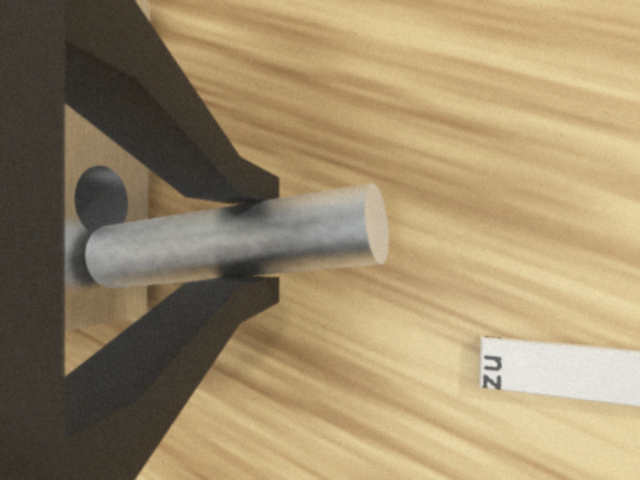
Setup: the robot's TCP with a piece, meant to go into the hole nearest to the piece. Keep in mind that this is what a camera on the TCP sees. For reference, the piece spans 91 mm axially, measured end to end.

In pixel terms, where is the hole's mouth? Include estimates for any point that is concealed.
(103, 201)
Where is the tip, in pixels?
(112, 256)
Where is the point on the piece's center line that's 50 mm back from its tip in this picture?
(240, 240)
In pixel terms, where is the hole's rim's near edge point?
(74, 199)
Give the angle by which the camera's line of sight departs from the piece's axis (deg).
43°
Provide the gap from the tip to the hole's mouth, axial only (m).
0.0040 m
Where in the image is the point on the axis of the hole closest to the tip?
(113, 201)
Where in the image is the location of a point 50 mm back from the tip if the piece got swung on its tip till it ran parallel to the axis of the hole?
(249, 258)
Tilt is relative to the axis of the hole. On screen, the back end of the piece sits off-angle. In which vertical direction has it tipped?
Up
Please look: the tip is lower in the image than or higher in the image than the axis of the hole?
lower
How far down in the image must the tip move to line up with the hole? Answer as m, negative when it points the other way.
-0.0184
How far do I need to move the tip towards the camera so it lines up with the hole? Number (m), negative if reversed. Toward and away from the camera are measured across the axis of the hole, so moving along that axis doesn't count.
-0.0009
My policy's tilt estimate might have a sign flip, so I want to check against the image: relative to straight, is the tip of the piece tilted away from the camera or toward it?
The tip is tilted away from the camera.
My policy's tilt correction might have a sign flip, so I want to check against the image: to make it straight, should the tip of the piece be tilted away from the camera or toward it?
The tip should be tilted toward the camera.
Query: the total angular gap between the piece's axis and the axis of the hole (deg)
8°
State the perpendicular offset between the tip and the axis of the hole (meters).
0.0185 m
